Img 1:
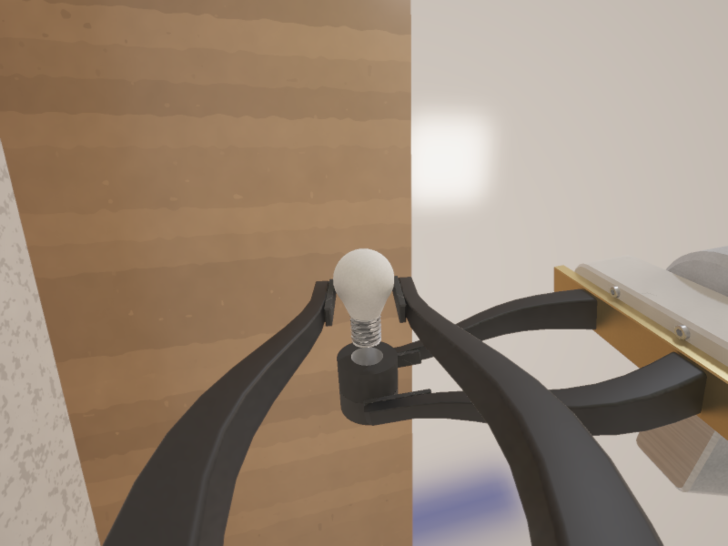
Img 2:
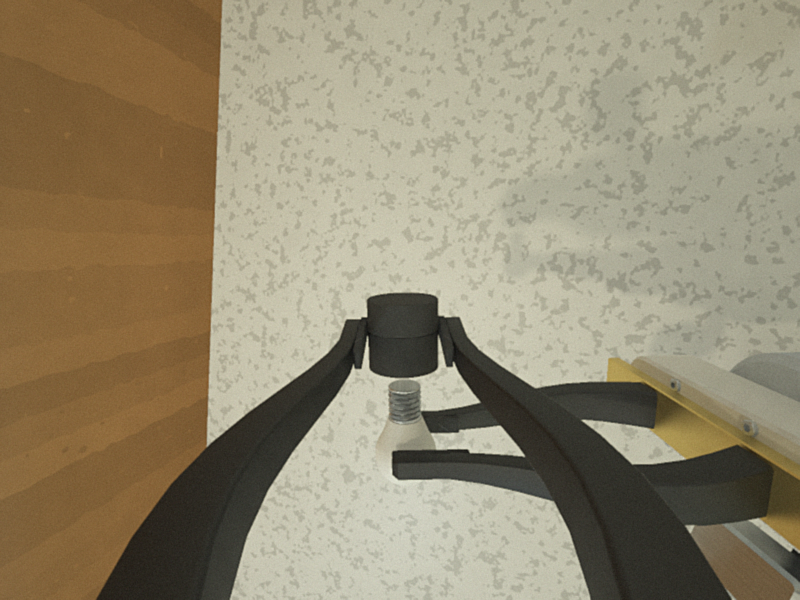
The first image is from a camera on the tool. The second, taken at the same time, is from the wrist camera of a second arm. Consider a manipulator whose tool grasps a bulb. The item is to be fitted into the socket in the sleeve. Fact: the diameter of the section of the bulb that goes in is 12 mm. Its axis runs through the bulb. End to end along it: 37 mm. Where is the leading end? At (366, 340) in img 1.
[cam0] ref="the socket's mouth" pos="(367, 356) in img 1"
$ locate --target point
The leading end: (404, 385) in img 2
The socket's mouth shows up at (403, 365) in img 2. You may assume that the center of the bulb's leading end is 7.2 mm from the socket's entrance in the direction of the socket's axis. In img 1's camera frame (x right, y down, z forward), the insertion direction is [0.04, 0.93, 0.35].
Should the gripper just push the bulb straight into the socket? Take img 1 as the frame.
Yes. It's lined up and straight, so push it straight in.
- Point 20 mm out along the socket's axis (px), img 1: (365, 311)
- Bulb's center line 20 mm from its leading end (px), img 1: (364, 293)
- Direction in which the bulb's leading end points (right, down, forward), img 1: [0.04, 0.93, 0.35]
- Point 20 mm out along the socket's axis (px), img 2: (405, 418)
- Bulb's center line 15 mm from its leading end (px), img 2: (405, 424)
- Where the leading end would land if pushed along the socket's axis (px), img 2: (403, 365)
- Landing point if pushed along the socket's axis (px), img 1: (367, 356)
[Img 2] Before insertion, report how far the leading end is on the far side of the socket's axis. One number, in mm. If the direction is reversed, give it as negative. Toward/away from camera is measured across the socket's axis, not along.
0.0
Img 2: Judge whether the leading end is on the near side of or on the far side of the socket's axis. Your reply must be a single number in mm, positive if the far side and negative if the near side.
0.0
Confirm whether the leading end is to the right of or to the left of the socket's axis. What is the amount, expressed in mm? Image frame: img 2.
0.1 mm right
